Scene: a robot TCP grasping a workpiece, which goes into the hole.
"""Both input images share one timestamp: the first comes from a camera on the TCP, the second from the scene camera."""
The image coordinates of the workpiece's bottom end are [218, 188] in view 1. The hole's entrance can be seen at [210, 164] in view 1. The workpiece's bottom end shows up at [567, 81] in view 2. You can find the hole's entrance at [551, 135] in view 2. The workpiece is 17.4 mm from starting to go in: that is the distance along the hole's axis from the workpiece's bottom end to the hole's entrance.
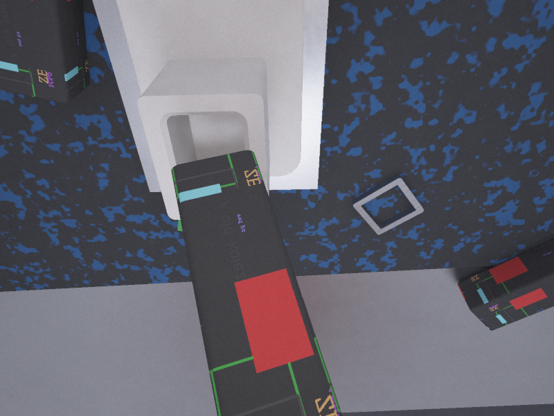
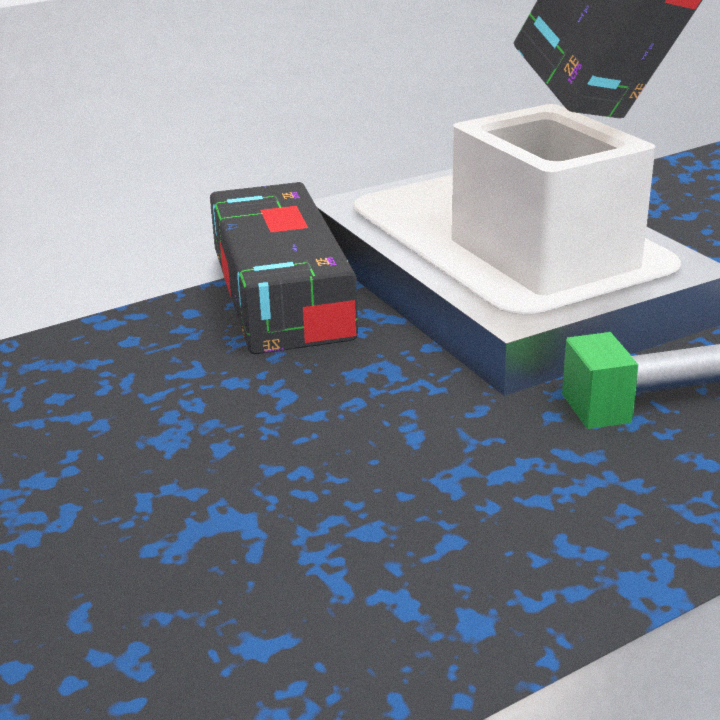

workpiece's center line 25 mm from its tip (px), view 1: [234, 250]
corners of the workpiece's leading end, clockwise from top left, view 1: [172, 165], [250, 149], [253, 206], [192, 220]
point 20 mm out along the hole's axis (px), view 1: [202, 194]
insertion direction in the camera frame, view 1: [0.00, -0.62, 0.78]
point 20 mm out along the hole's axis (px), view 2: [554, 76]
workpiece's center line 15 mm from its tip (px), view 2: [590, 43]
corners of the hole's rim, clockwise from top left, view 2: [482, 126], [548, 112], [623, 144], [553, 160]
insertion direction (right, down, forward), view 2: [0.03, 0.86, 0.50]
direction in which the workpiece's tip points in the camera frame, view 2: [-0.40, 0.68, 0.62]
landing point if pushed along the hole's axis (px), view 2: [563, 132]
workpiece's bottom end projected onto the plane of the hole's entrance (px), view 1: [224, 163]
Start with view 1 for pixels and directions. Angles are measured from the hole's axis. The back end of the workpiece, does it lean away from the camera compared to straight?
Yes
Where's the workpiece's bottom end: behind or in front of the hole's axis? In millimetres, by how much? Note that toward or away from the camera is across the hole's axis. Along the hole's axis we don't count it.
2 mm in front
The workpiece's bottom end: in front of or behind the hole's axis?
in front
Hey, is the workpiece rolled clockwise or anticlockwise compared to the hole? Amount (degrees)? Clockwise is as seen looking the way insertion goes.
0.0°
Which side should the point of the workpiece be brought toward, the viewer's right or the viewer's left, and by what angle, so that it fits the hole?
The viewer's right, 22.5°
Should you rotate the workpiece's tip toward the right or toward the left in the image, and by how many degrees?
Toward the right, 22.5°
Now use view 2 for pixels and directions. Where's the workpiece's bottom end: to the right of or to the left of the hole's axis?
right
